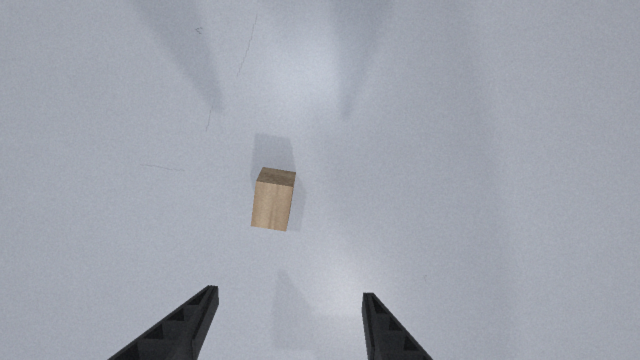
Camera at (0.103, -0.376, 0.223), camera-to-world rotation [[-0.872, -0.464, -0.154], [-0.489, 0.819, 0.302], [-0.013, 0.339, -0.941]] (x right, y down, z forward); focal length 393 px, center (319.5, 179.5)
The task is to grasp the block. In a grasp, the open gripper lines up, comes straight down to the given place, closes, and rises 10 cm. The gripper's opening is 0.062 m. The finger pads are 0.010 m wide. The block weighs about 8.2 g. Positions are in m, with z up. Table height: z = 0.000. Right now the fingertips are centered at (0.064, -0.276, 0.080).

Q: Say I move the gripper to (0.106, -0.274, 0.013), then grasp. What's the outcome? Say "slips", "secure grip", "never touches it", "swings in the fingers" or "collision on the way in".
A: collision on the way in

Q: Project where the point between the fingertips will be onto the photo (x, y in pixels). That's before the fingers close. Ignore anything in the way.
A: (233, 197)

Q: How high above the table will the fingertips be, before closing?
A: 0.013 m
